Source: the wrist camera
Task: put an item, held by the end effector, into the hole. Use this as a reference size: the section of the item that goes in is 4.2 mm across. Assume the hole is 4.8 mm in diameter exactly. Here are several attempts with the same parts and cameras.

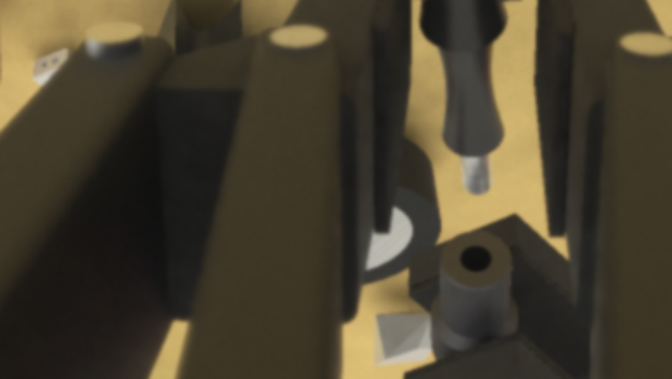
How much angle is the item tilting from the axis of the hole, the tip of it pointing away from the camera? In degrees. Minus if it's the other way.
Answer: 4

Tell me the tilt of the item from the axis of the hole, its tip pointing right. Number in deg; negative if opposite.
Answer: 4

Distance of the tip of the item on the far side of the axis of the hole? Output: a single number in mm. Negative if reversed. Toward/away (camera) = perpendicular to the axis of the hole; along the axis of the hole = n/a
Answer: 0
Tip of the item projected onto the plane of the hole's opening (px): (475, 258)
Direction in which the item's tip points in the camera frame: [0.06, 0.72, 0.69]

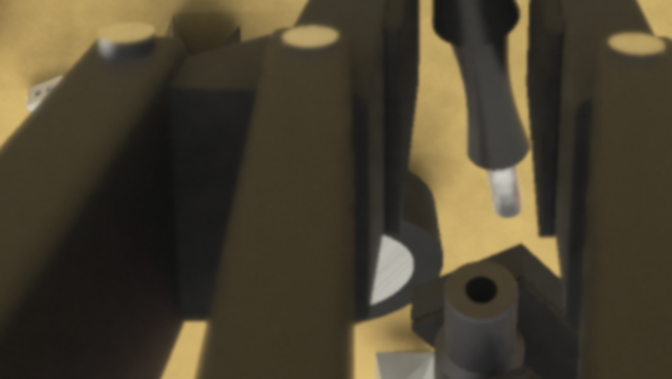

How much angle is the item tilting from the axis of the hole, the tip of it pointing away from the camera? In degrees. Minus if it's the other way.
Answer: -1

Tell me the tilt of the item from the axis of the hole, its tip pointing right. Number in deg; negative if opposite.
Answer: 9

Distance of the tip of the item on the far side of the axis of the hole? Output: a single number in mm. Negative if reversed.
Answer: 2
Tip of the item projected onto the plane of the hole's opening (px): (504, 281)
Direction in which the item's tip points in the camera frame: [0.13, 0.80, 0.59]

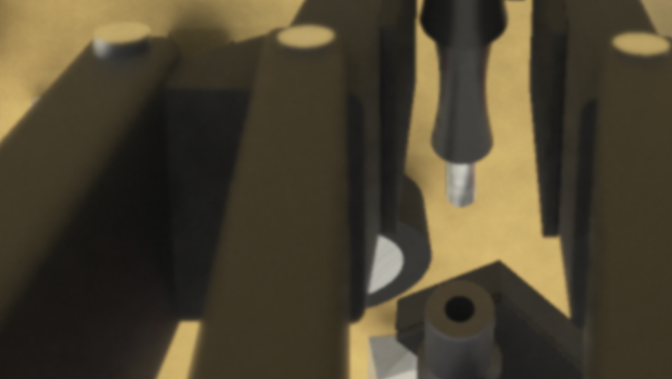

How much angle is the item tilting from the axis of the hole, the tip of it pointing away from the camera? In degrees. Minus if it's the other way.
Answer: 0

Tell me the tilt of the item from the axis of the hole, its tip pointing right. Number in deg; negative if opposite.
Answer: 0

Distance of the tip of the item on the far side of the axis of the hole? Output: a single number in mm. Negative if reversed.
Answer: 0
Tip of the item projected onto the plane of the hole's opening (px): (459, 309)
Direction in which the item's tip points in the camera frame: [-0.01, 0.76, 0.65]

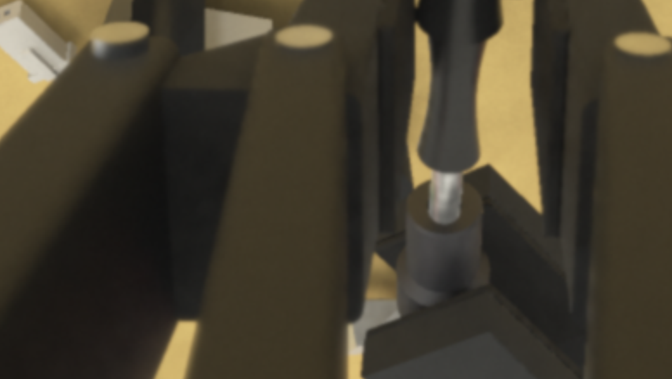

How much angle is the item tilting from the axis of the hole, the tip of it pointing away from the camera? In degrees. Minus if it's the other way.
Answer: -4

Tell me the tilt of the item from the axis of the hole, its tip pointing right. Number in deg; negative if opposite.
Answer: -2

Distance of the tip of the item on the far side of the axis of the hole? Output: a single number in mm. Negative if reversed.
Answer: -3
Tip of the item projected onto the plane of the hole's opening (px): (443, 221)
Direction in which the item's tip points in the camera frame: [-0.07, 0.82, 0.57]
